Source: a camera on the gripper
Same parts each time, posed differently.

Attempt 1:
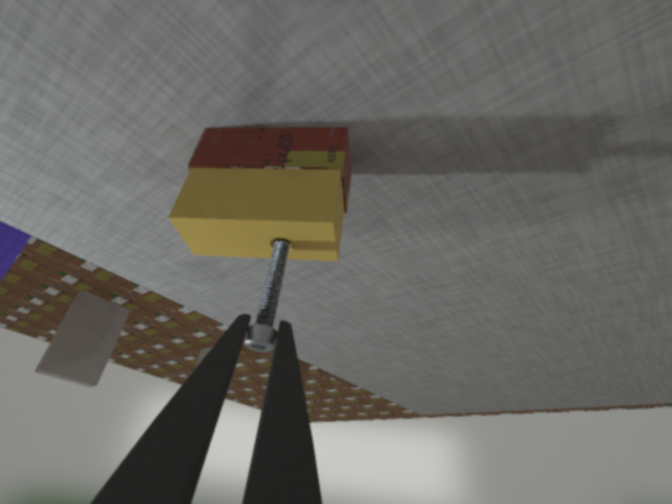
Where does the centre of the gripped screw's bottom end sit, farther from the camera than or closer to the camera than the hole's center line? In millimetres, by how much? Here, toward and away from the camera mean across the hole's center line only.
0.0 mm
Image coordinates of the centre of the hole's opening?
[282, 245]
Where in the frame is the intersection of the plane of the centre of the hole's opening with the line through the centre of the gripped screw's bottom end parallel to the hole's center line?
[282, 245]
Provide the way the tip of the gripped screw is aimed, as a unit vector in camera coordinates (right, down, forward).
[0.11, -0.82, 0.57]

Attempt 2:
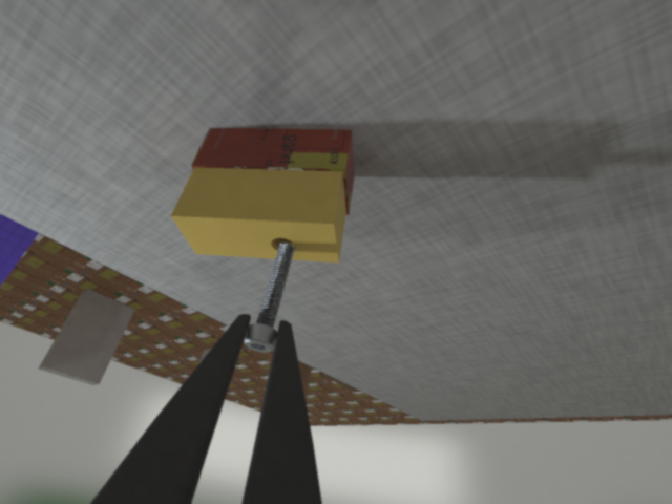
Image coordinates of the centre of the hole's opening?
[283, 245]
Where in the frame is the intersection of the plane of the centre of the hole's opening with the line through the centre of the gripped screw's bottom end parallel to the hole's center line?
[287, 246]
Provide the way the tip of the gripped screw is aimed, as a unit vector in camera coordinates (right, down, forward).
[0.16, -0.80, 0.58]

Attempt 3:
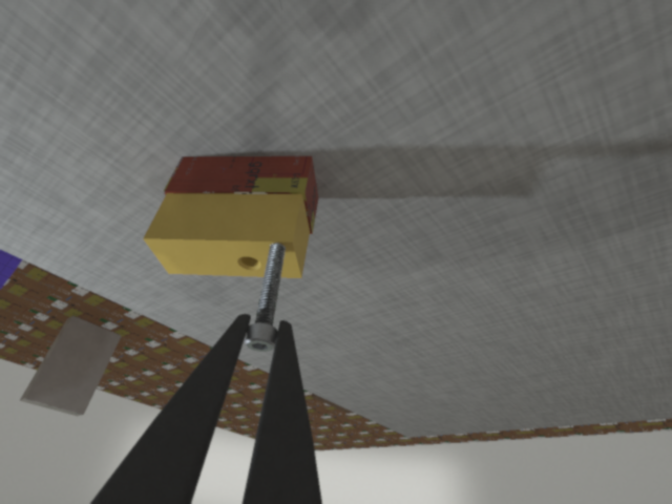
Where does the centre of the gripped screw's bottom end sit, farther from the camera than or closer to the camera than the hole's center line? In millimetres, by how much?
Closer, 20.3 mm
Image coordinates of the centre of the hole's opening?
[249, 263]
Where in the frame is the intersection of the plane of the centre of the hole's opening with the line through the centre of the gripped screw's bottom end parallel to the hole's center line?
[277, 247]
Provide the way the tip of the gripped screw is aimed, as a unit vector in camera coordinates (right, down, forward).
[0.05, -0.79, 0.62]

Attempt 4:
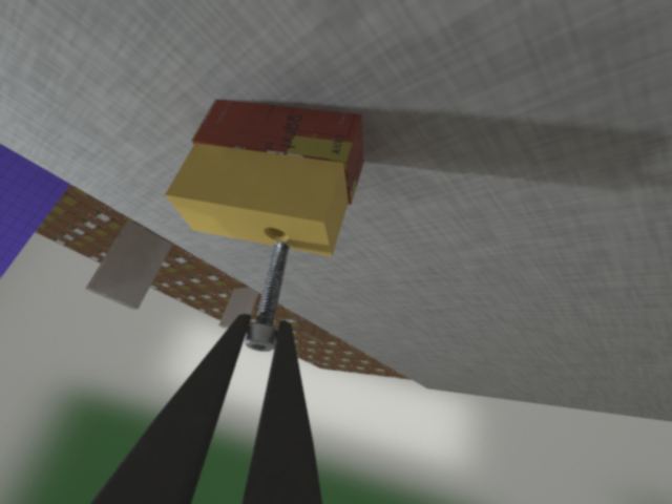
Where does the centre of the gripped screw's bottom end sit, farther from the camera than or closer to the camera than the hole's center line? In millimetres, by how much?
Farther, 4.8 mm
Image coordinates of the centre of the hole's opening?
[276, 234]
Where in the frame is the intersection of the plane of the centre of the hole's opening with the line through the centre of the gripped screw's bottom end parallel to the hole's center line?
[283, 241]
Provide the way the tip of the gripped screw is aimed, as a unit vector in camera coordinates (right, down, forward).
[0.11, -0.81, 0.57]

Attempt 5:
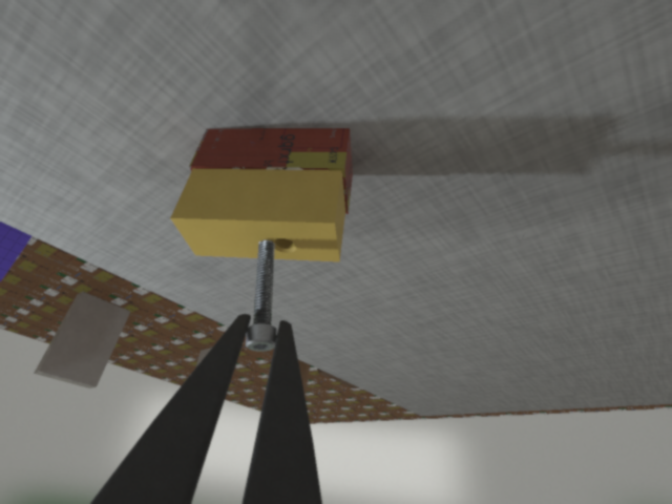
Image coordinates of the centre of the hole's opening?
[284, 245]
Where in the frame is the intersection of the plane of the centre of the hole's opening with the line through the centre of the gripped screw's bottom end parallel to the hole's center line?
[267, 242]
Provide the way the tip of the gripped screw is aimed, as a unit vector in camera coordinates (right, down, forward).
[-0.05, -0.82, 0.56]

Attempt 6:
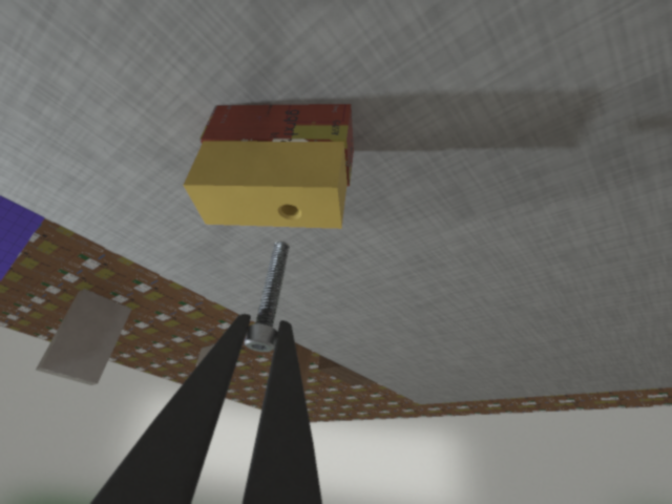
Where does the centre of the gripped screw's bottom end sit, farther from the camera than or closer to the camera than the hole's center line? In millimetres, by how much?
0.0 mm
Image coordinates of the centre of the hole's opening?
[289, 212]
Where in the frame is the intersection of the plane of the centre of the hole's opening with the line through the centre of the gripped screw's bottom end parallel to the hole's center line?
[289, 212]
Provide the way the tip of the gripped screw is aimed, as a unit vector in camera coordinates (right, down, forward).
[0.11, -0.81, 0.57]

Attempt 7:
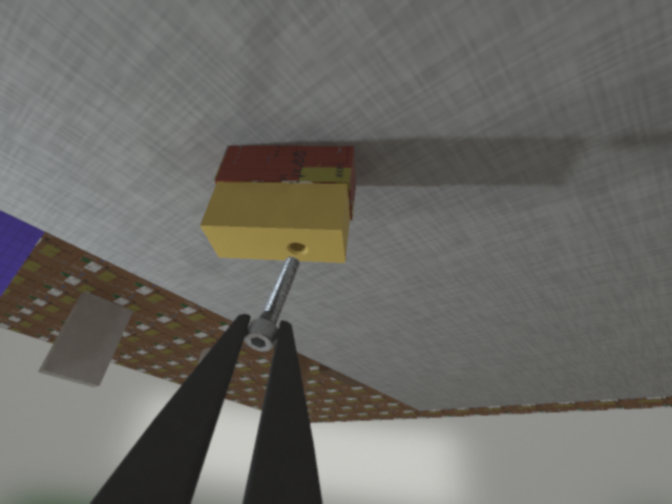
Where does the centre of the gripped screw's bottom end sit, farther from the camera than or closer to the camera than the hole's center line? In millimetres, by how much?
Closer, 13.1 mm
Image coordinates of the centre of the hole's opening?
[297, 249]
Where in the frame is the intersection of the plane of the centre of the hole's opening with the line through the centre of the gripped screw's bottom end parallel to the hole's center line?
[298, 235]
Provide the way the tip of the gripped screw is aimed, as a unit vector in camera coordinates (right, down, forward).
[0.19, -0.60, 0.78]
